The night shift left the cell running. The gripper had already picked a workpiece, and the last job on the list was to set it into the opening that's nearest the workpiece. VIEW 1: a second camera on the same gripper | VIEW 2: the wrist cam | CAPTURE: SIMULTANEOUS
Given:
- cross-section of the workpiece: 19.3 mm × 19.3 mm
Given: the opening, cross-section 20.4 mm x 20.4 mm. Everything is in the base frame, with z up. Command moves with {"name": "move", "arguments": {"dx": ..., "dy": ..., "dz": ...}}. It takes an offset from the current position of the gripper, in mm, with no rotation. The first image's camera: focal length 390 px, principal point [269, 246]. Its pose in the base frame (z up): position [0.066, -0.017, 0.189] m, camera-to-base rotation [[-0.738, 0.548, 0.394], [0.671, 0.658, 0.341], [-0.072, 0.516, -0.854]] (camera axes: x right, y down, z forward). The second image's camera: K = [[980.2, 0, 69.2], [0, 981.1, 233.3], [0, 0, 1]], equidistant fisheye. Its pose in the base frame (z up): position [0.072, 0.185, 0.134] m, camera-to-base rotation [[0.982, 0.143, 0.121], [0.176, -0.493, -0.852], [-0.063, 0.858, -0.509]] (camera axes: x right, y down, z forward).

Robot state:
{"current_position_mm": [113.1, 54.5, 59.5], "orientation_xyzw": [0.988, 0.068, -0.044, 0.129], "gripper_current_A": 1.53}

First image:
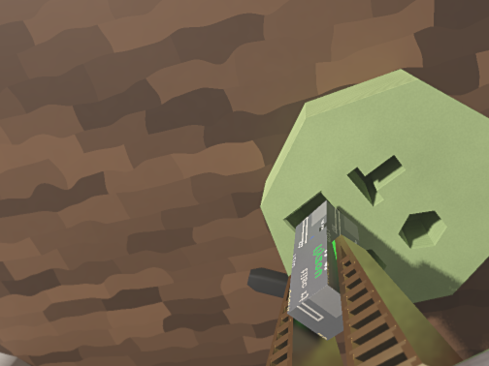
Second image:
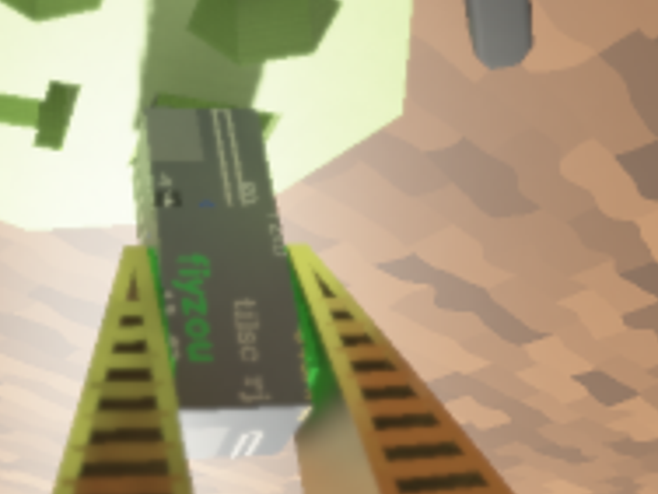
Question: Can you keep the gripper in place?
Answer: {"name": "move", "arguments": {"dx": 0.0, "dy": 0.0, "dz": 0.0}}
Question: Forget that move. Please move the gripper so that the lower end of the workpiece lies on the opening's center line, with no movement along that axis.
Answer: {"name": "move", "arguments": {"dx": 2.6, "dy": -2.9, "dz": 0.0}}
